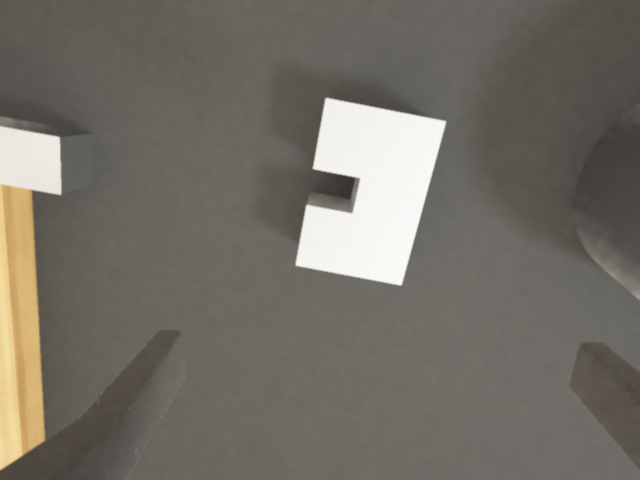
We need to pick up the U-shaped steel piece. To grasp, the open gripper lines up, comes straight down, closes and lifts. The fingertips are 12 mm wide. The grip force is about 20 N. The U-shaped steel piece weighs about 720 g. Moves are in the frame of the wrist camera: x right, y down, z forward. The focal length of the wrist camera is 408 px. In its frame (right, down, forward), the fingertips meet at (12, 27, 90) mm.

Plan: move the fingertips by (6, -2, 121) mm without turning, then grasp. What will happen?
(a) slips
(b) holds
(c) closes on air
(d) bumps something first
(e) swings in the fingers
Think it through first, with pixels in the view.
Open fingertips: (272, 285) and (438, 290)
Their height above the table: 7 mm
Way in: clear.
Between the pads: nothing. They close 6 mm to the side of it.
Answer: c

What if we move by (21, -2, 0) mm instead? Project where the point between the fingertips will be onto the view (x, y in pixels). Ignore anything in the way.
(469, 349)

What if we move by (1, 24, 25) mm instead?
(366, 418)

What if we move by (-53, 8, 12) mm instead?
(160, 376)

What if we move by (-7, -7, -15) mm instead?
(351, 345)

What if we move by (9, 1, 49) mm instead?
(381, 321)

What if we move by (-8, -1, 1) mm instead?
(339, 354)

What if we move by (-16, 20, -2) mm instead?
(301, 455)

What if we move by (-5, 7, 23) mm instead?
(346, 359)
